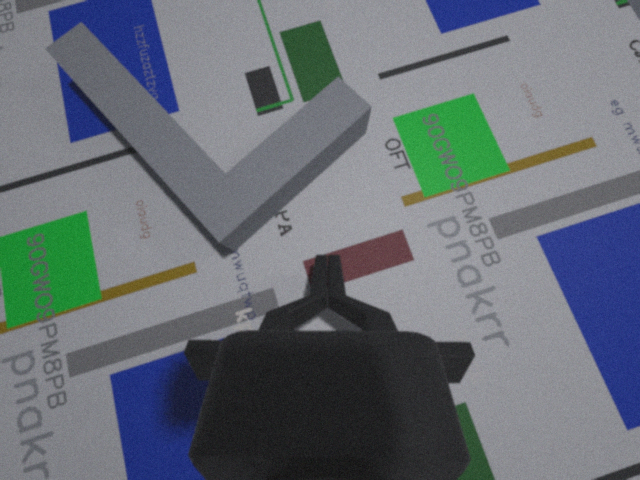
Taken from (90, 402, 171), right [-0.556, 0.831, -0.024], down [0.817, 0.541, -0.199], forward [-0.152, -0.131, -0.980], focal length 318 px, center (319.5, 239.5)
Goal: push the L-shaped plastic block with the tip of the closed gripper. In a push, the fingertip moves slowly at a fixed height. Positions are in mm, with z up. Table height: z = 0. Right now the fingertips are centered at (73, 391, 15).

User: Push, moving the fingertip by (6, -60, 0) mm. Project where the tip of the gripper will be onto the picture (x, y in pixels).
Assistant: (224, 207)

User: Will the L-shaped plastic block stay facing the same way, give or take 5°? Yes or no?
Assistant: No
